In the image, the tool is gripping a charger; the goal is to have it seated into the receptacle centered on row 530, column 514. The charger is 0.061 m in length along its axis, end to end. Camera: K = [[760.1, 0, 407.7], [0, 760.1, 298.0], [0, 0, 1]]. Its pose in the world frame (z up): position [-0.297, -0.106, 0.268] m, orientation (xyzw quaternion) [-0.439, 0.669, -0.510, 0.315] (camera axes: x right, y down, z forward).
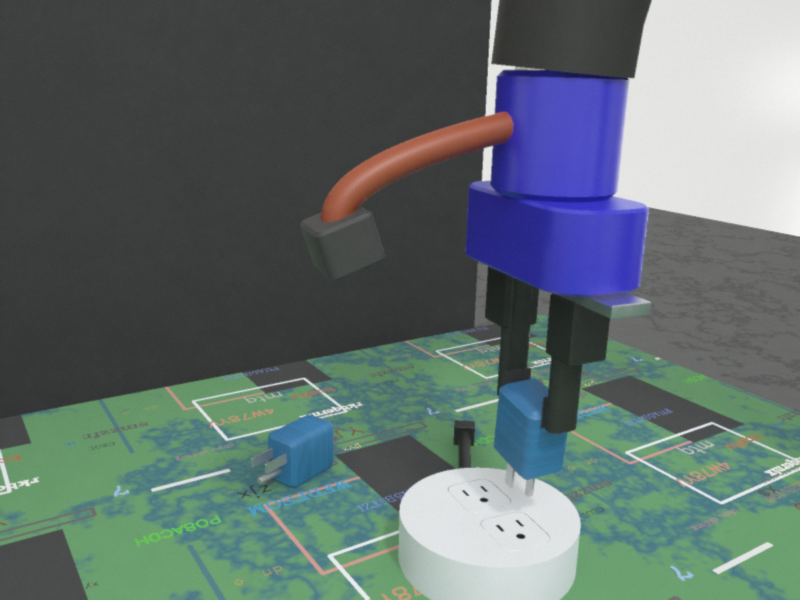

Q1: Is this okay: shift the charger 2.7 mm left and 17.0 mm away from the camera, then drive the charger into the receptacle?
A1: Not yet. That move goes the wrong way. Swing the charger's tail end 2 deg left and 7 deg away from the camera, pivoting on its bottom. Move the charger 2.7 mm left and 17.0 mm towards the camera. Then push it straight in.
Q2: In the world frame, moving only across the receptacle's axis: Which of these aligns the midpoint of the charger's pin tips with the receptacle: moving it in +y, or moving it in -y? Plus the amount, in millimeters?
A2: 12.0 mm +y
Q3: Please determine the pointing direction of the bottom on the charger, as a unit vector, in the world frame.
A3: [0.12, -0.04, -0.99]
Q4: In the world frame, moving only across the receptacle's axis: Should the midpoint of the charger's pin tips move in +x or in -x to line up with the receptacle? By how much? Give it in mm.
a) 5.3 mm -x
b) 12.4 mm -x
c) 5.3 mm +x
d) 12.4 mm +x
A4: b
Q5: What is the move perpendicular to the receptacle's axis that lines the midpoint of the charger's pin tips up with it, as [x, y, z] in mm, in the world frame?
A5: [-12.4, 12.0, 0.0]
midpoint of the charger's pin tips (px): (523, 488)
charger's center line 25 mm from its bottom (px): (527, 451)
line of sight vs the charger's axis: 53 deg
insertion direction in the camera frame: [-0.03, 0.96, 0.28]
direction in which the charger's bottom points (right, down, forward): [-0.04, 0.91, 0.40]
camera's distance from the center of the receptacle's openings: 44.1 cm
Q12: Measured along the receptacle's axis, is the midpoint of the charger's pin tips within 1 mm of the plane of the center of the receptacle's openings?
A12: no
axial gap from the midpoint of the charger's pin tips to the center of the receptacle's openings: 16.9 mm
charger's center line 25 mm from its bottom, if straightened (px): (526, 448)
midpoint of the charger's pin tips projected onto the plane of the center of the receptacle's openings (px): (521, 514)
